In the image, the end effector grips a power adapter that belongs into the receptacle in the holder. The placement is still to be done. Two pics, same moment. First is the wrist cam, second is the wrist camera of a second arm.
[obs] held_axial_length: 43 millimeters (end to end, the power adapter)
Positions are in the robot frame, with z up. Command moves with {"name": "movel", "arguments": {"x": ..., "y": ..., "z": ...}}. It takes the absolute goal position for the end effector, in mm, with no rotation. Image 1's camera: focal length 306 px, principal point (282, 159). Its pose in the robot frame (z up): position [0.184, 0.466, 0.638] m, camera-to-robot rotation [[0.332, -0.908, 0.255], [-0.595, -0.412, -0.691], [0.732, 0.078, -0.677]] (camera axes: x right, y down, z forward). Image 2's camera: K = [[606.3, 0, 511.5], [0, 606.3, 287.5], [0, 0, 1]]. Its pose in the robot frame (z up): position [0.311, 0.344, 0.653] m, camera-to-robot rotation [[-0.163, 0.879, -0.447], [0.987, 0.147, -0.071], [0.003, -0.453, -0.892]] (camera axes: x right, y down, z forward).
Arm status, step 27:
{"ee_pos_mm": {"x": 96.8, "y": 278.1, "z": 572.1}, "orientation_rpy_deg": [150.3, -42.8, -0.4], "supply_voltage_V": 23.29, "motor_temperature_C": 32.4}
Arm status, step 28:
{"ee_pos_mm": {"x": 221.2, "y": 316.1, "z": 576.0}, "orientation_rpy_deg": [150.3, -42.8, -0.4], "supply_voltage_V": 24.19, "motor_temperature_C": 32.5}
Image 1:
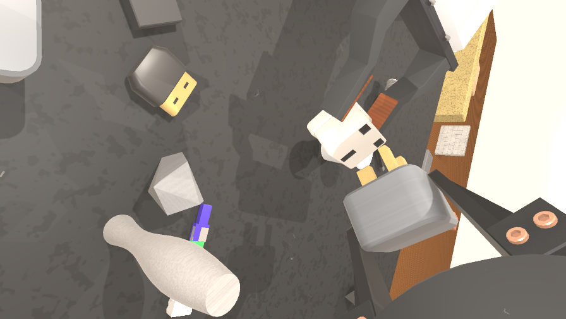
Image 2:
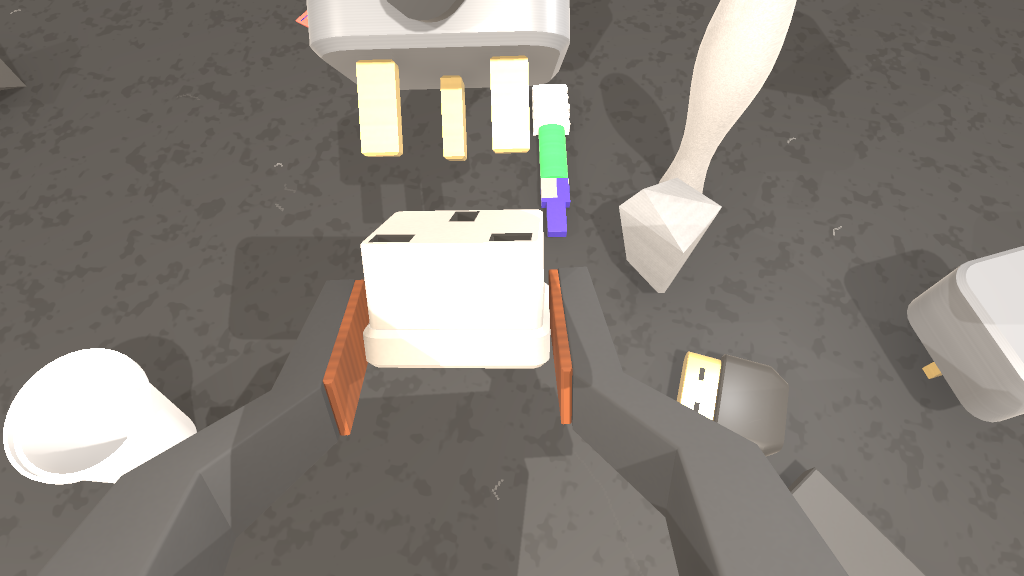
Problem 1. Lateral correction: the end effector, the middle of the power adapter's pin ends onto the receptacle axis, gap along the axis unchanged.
{"name": "movel", "arguments": {"x": 219.4, "y": 316.1, "z": 574.3}}
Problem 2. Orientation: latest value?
[150.3, -42.8, -0.4]
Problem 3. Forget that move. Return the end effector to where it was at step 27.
{"name": "movel", "arguments": {"x": 96.8, "y": 278.1, "z": 572.1}}
